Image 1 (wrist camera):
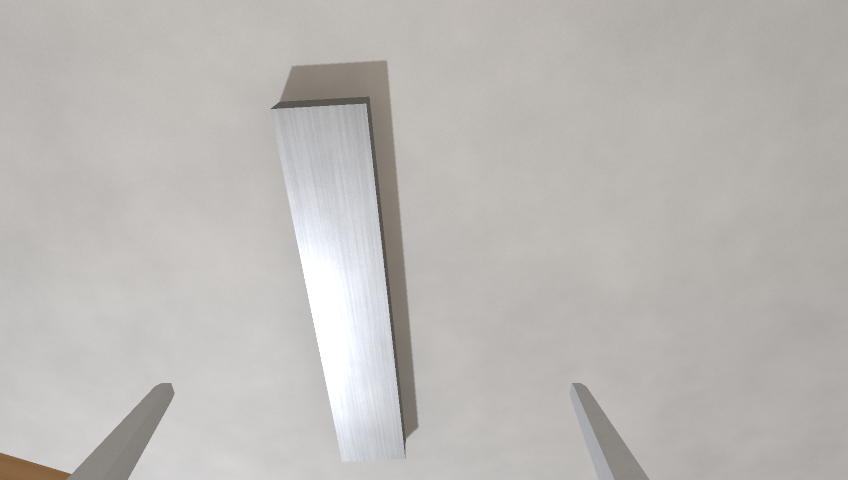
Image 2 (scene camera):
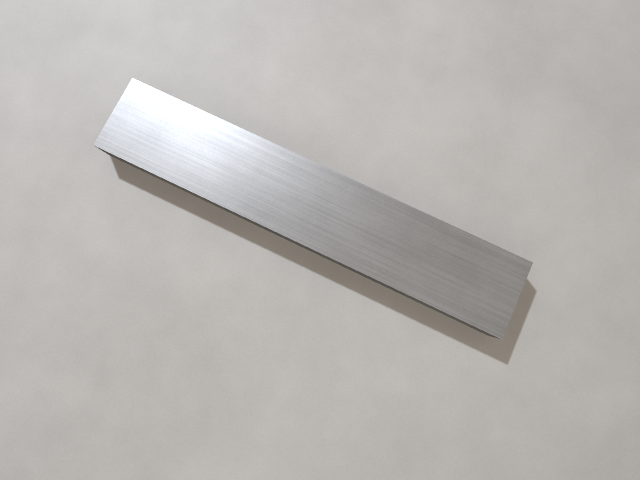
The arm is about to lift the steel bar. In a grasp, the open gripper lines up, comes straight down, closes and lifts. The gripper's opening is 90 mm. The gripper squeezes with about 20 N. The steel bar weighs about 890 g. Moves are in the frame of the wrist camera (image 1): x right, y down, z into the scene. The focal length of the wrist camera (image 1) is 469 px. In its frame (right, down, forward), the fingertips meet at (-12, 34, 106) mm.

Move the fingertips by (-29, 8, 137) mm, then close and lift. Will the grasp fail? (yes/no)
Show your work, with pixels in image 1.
Open fingertips: (258, 319) and (432, 320)
Their height above the table: 7 mm
Way in: clear.
The fingers overlap it by 7 mm from their tips.
Width at the pads: 38 mm
Once gripped, the pads press on it head-on.
Weight: about 890 g
Center of mass: (353, 311), 5 mm horizontally from the middle of where it's gripped
The pads can hold that.
Answer: no
